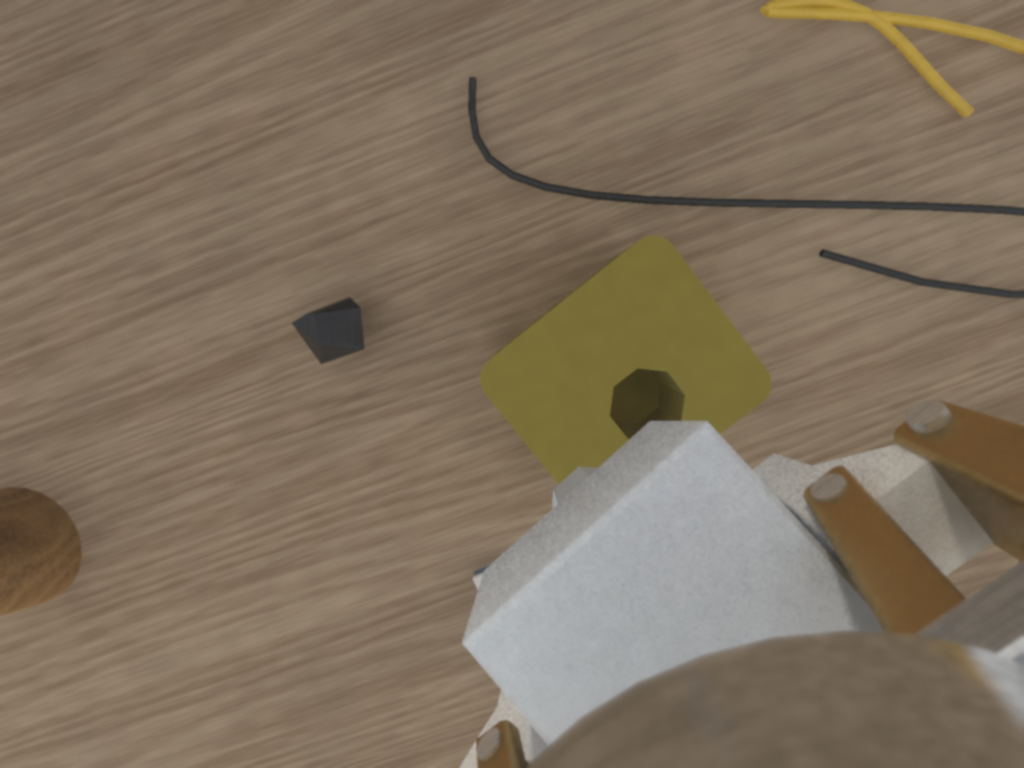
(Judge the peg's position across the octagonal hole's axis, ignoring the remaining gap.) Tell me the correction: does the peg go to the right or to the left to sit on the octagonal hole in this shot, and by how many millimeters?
To the right, 28.1 millimeters
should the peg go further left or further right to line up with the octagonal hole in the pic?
further right
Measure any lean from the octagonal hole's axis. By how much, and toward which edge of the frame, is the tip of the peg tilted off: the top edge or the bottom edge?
11° toward the bottom edge
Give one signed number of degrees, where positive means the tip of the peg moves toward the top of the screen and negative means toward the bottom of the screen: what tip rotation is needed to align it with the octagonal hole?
11
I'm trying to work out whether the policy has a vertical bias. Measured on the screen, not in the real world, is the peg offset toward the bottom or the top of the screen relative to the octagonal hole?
Bottom
